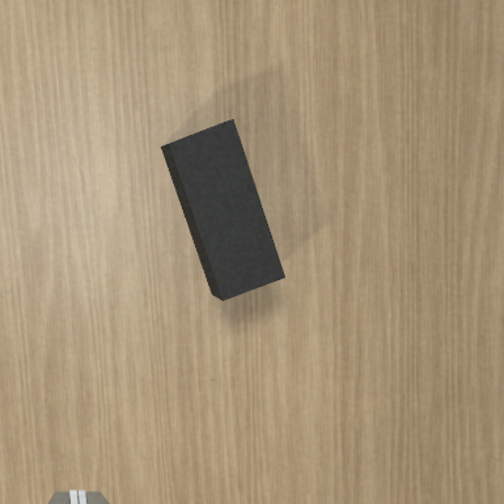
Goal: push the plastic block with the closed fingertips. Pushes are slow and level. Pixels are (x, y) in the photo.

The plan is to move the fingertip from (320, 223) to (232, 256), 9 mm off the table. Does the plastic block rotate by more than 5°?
Yes.
